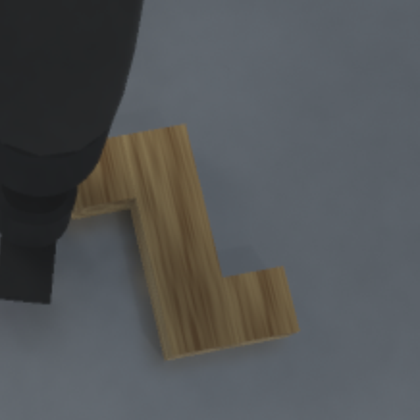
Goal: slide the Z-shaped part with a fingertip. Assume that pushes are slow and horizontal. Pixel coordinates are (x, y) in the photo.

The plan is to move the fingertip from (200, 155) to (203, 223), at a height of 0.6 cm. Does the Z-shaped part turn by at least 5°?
No
